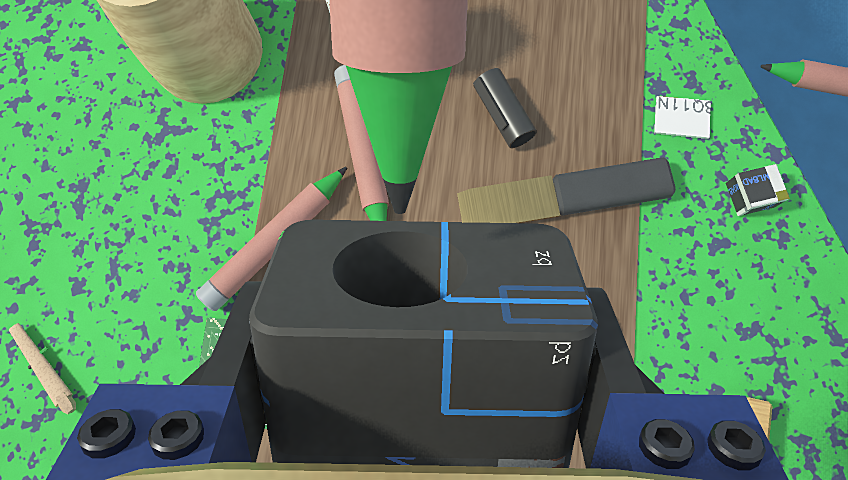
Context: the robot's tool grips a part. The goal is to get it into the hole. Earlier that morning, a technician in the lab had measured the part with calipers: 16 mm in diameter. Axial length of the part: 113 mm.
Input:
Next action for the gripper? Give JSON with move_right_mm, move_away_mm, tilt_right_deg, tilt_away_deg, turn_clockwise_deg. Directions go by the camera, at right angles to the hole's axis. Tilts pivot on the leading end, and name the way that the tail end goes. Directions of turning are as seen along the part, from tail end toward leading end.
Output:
{"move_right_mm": 0.0, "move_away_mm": 0.0, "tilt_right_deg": 0, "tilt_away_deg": 0, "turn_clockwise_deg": 0}
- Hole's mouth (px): [400, 265]
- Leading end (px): [400, 211]
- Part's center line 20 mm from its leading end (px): [399, 68]
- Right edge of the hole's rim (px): [467, 265]
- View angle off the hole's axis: 56.0°
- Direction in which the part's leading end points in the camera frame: [-0.01, 0.85, 0.52]
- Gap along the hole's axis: 9.2 mm
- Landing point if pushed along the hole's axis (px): [400, 265]
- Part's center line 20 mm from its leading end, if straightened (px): [399, 68]
